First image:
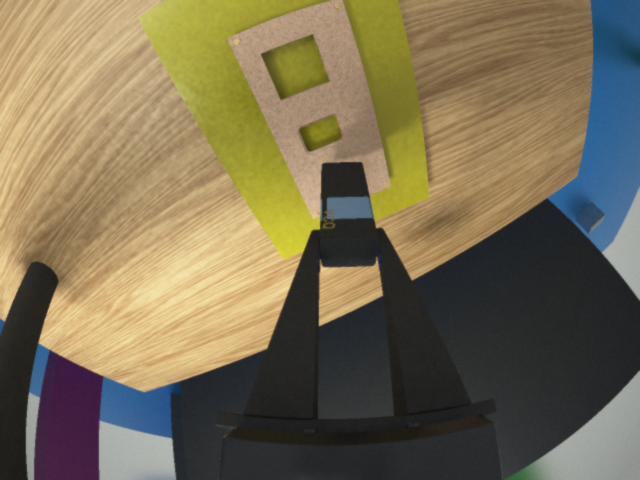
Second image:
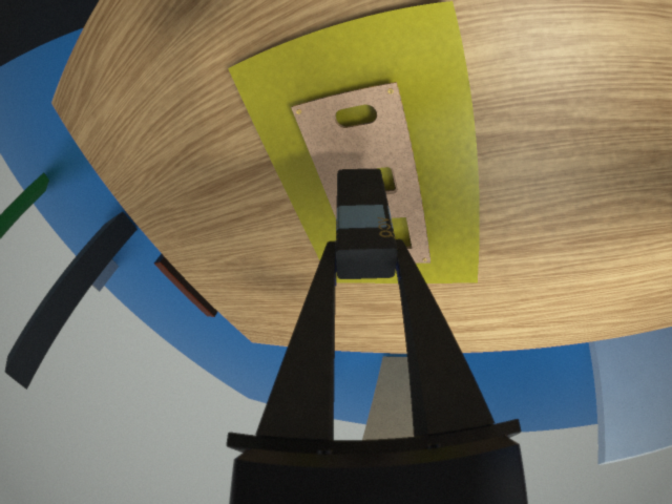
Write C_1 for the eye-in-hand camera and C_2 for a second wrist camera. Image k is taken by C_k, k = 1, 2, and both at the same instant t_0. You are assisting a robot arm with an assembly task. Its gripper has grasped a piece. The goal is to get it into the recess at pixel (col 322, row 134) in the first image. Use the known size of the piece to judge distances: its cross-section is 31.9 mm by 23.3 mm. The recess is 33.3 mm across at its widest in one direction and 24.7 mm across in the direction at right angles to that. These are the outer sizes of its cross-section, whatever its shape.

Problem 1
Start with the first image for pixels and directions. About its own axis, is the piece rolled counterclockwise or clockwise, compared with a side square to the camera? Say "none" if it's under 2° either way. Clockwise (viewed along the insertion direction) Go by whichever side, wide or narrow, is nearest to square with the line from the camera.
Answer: clockwise
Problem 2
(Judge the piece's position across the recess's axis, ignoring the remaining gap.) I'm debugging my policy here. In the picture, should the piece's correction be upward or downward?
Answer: Upward
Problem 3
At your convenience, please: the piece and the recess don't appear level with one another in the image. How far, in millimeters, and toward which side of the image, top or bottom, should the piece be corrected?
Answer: Toward the top, 21.0 mm
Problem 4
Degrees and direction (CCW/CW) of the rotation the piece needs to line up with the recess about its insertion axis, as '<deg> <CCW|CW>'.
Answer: 15 CCW
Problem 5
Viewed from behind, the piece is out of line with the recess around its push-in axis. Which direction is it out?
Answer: Clockwise
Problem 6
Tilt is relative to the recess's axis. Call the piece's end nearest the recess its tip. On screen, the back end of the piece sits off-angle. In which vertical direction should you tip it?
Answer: Up
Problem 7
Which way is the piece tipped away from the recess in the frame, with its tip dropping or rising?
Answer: rising
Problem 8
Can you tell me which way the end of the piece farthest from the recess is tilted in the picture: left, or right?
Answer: Left
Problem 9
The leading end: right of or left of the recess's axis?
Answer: right
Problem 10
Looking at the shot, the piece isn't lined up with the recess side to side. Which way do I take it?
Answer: Left
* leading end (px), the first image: x=342, y=174
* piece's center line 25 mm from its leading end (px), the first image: x=344, y=193
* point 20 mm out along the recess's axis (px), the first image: x=328, y=143
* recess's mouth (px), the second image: x=374, y=181
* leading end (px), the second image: x=359, y=182
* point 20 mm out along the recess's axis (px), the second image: x=370, y=194
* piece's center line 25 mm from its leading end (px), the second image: x=361, y=201
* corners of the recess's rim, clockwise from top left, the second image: x=353, y=172, x=390, y=167, x=396, y=191, x=360, y=195
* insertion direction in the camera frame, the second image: [0.28, -0.71, 0.65]
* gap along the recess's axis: 35.8 mm
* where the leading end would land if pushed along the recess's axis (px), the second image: x=368, y=159
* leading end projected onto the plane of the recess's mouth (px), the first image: x=329, y=155
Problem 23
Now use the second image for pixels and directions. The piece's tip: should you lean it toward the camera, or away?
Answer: toward
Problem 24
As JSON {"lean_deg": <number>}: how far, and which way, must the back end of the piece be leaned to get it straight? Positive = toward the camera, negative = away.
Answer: {"lean_deg": -6}
